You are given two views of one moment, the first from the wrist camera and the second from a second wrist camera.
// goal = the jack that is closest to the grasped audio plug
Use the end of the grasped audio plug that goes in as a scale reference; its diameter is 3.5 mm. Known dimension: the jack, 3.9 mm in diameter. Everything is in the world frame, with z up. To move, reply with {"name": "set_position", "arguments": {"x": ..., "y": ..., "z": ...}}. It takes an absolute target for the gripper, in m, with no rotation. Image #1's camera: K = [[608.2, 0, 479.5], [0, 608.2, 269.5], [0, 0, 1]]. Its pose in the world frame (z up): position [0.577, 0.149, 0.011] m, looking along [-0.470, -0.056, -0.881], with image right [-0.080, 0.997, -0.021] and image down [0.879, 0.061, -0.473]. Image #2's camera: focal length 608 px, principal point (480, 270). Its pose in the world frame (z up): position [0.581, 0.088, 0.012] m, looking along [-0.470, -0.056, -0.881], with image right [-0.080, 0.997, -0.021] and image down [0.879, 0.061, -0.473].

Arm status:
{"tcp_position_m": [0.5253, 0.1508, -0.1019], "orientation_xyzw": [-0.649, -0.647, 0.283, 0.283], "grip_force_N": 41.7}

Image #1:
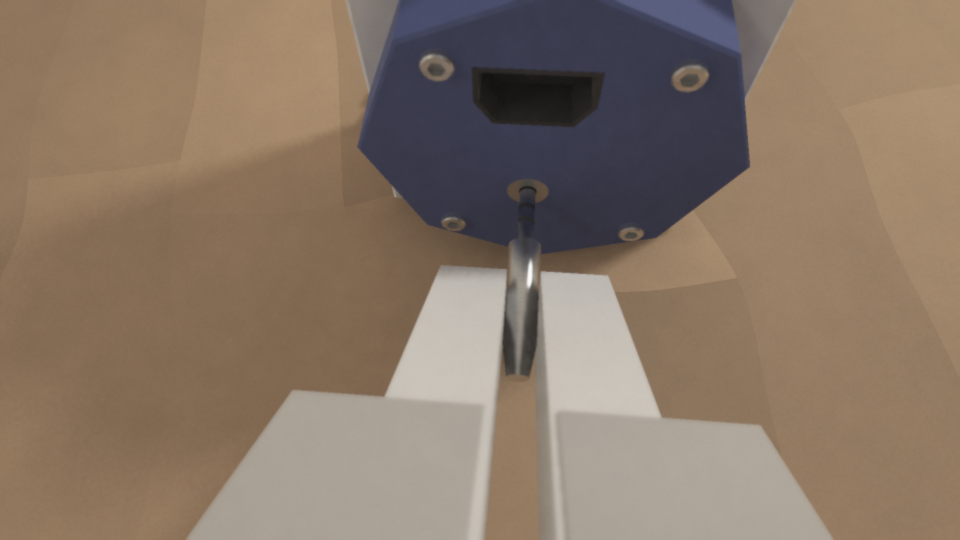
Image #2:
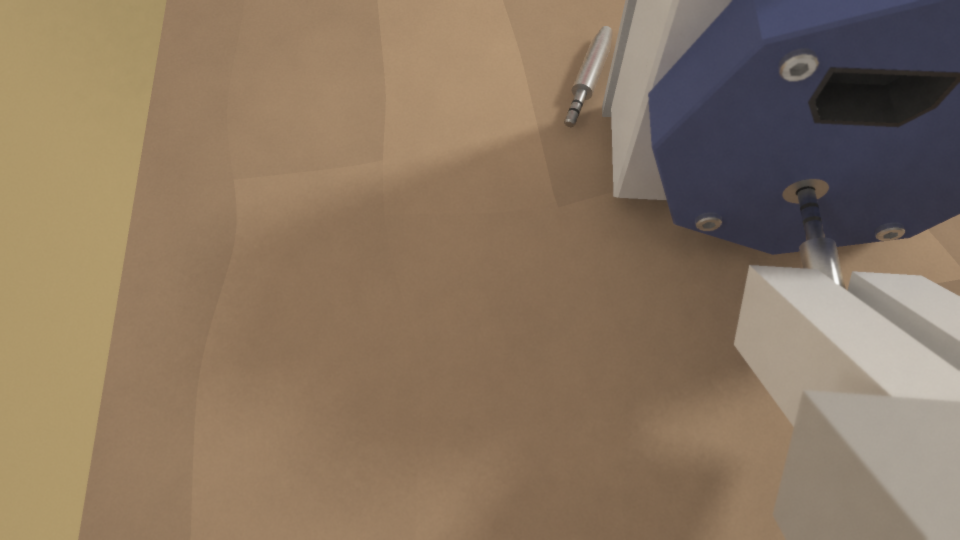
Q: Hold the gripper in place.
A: {"name": "set_position", "arguments": {"x": 0.5253, "y": 0.1508, "z": -0.1019}}
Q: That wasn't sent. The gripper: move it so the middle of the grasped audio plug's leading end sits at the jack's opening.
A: {"name": "set_position", "arguments": {"x": 0.5251, "y": 0.1508, "z": -0.1021}}
